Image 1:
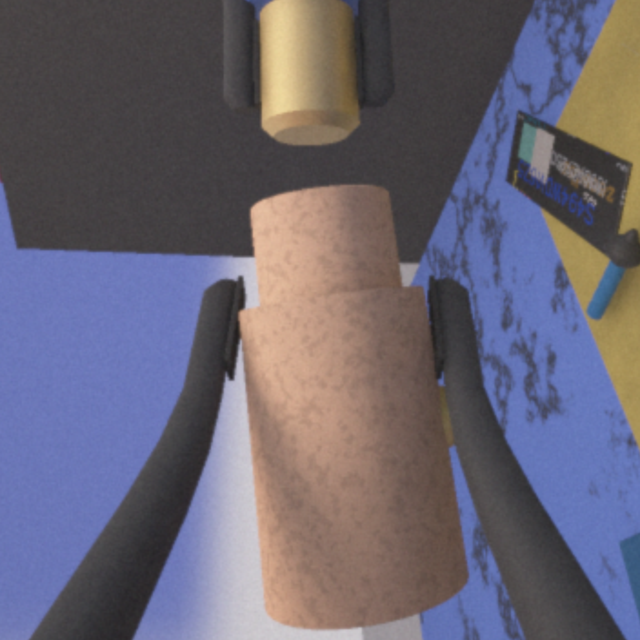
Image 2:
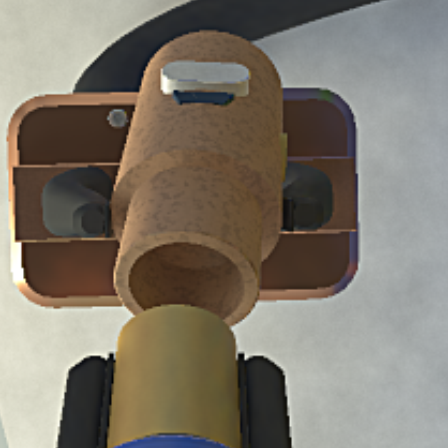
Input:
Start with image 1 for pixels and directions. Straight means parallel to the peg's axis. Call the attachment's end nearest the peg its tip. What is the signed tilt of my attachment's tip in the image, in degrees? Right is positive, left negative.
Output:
-4.8°

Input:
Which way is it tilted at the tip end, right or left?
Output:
left

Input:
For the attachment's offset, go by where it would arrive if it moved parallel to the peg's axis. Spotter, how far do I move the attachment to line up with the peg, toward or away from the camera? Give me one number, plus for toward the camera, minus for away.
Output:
-1.7 mm

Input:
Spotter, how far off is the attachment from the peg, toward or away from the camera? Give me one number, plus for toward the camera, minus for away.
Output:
+1.7 mm

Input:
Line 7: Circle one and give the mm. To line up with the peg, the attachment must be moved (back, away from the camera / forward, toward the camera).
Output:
Back, away from the camera, 1.7 mm

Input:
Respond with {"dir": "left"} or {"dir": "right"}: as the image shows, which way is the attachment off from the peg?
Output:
{"dir": "right"}

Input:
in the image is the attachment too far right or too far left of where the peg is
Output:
too far right
